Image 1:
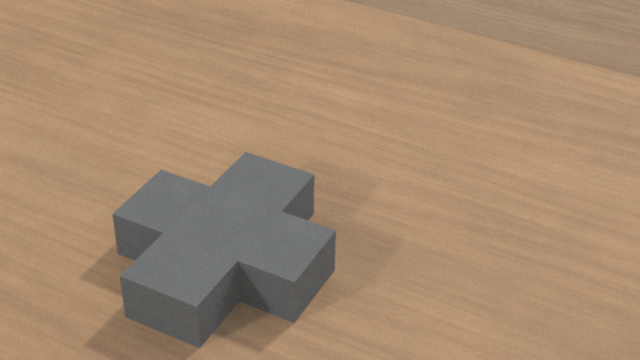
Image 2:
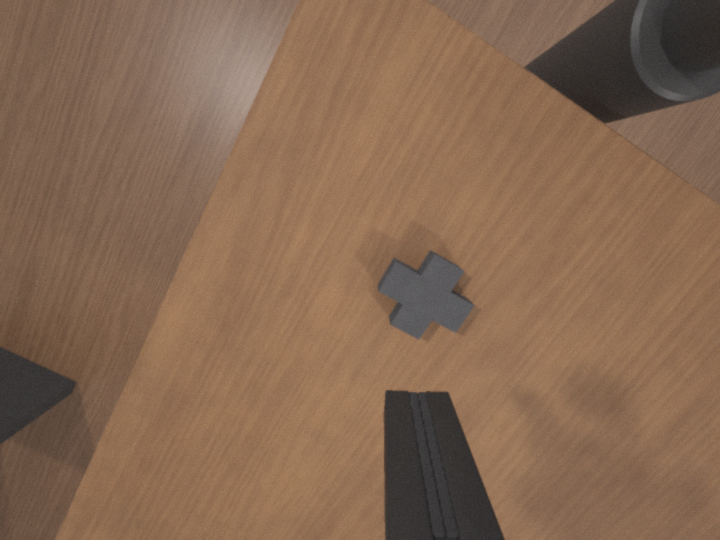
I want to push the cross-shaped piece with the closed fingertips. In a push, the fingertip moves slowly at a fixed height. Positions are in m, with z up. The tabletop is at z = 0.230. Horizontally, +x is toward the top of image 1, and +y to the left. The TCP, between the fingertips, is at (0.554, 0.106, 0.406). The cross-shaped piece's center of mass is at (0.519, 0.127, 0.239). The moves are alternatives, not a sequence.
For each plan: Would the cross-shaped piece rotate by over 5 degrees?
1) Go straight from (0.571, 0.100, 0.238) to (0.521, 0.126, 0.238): No.
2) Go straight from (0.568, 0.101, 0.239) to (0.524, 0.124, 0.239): No.
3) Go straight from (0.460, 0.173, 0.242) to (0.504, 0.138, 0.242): No.
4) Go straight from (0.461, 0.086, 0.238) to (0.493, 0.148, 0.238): Yes.
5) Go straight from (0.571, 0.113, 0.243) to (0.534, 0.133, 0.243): Yes.
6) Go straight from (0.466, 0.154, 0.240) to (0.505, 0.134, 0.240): No.
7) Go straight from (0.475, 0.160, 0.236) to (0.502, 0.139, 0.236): No.
